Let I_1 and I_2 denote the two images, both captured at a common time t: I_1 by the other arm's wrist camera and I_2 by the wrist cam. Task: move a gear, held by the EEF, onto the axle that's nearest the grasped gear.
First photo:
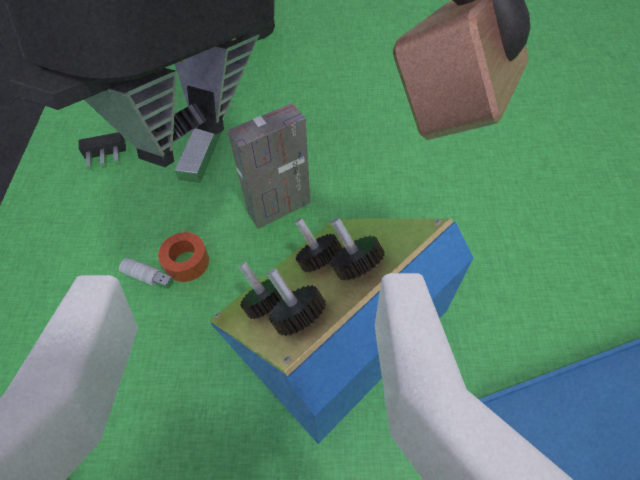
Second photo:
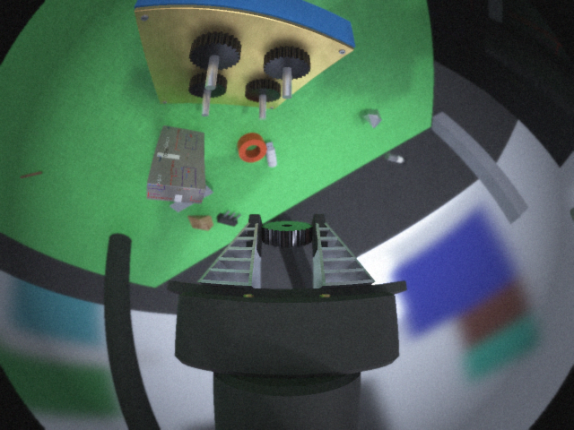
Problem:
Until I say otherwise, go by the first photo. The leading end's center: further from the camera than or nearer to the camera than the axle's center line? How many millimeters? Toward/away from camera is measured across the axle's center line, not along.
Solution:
0.2 mm nearer
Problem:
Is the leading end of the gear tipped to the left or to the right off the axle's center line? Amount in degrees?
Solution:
0 deg
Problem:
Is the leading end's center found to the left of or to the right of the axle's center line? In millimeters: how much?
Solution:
0.1 mm right
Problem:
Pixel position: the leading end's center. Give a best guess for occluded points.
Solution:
[180, 137]
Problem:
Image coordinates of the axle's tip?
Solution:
[271, 271]
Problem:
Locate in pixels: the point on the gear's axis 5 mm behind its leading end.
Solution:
[174, 128]
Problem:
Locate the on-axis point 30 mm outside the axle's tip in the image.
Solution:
[240, 225]
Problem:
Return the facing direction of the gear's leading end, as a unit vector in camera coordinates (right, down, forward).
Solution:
[0.50, 0.81, 0.31]
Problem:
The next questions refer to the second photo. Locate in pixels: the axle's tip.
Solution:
[287, 97]
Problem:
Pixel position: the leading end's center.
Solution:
[287, 225]
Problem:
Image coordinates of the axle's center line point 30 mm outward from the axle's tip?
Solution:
[287, 140]
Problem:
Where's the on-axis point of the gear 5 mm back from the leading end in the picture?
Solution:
[287, 233]
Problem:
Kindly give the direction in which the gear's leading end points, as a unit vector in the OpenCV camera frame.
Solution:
[0.00, -0.99, -0.15]
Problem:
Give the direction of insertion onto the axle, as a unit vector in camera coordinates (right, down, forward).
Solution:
[0.00, -0.99, -0.14]
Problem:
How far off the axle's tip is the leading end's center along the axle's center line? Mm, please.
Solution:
82.2 mm
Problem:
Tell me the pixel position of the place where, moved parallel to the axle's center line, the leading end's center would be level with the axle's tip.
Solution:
[287, 97]
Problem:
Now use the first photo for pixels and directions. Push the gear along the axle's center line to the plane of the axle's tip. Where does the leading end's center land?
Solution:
[271, 271]
